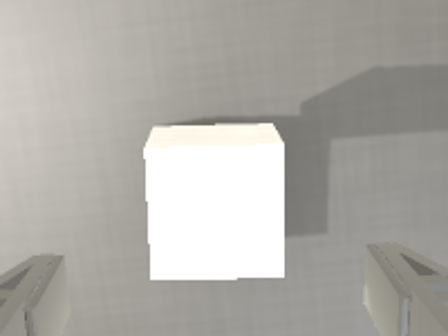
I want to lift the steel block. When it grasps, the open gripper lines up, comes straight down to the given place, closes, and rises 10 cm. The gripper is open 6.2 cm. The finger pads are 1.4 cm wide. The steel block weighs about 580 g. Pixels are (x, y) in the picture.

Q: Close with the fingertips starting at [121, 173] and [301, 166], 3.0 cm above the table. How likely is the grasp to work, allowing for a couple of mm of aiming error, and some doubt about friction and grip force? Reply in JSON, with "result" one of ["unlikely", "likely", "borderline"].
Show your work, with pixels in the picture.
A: Way in: clear.
The fingers overlap it by 0.3 cm from their tips.
Width at the pads: 4.6 cm
Once gripped, the pads press on it head-on.
Weight: about 580 g
Center of mass: [215, 197], 1.5 cm horizontally from the middle of where it's gripped
The pads can hold that.
Answer: {"result": "likely"}
